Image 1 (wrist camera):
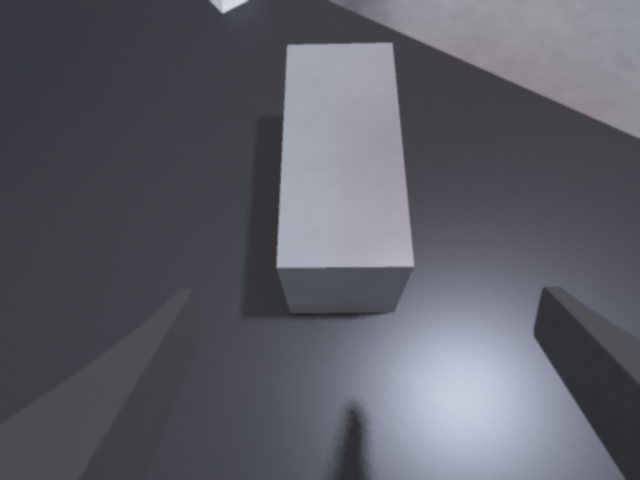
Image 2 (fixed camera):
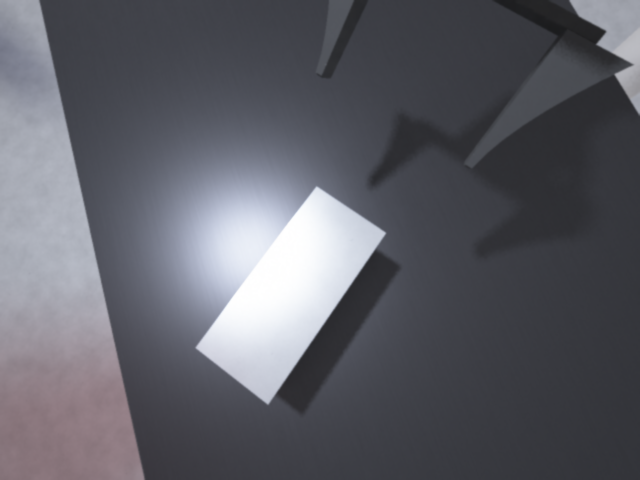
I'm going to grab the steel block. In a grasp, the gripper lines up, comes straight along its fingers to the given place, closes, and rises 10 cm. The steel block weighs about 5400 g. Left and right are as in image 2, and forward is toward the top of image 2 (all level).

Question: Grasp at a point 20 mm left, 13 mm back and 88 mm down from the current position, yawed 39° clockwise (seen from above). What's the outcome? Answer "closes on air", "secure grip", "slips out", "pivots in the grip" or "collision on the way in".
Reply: collision on the way in
